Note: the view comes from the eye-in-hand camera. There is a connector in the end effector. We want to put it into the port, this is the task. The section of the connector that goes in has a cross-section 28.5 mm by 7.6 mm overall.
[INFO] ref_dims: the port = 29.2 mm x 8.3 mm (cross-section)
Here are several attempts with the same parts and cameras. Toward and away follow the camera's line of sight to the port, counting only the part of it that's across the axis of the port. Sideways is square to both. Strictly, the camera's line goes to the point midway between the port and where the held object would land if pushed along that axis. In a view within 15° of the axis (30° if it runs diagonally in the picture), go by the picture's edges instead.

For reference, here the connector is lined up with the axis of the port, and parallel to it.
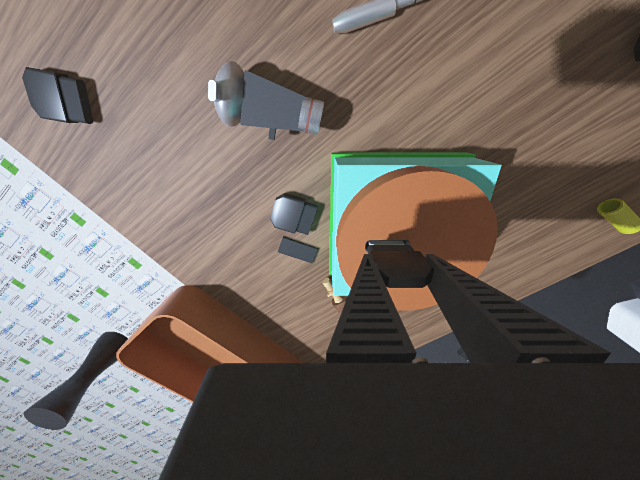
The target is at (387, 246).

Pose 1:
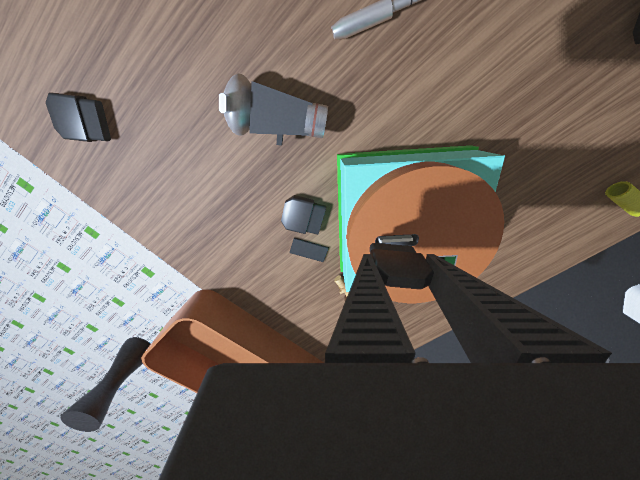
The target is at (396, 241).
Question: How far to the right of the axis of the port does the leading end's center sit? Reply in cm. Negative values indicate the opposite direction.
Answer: -0.6
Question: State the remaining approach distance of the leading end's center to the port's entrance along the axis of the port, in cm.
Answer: 1.1 cm

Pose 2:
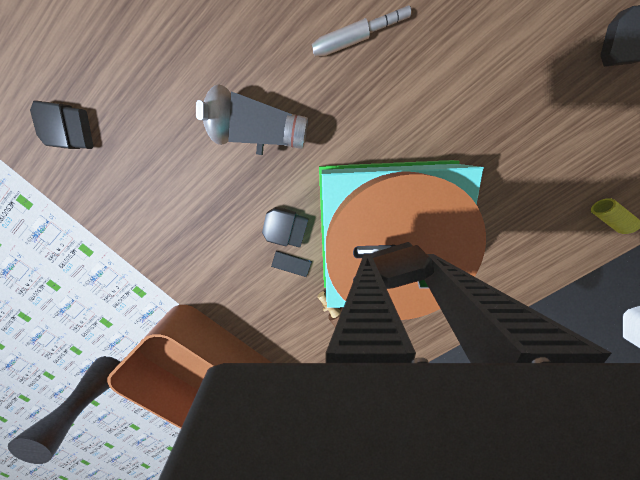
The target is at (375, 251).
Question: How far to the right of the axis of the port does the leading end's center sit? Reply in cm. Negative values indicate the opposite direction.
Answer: 0.8
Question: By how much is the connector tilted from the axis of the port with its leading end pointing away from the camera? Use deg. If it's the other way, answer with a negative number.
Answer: 3
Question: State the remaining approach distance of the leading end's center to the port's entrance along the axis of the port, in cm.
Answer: 0.2 cm
